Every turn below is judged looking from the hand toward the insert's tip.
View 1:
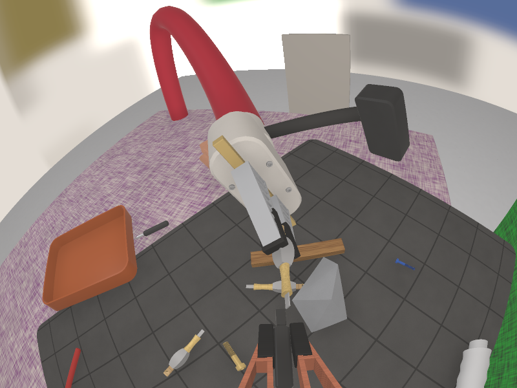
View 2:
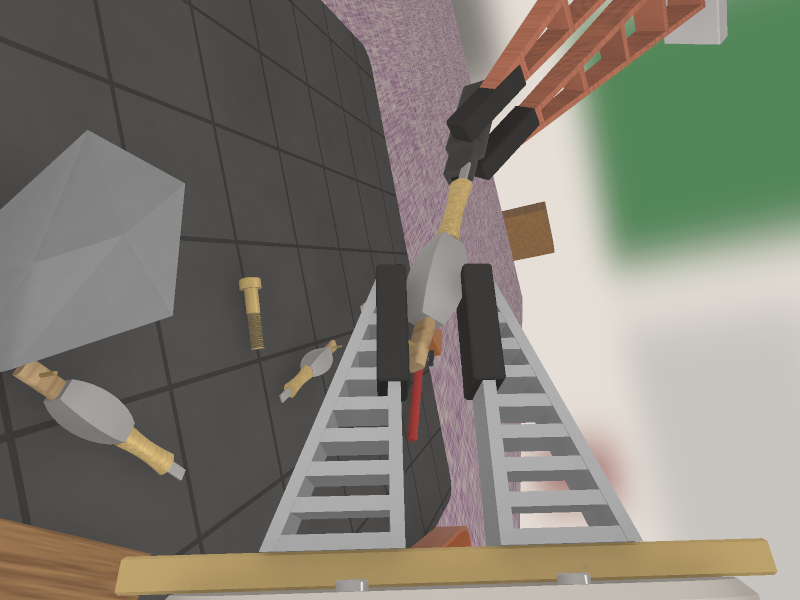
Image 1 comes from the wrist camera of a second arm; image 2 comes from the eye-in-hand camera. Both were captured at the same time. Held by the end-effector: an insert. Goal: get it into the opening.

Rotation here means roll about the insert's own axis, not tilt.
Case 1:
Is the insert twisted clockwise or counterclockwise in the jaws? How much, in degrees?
32° clockwise
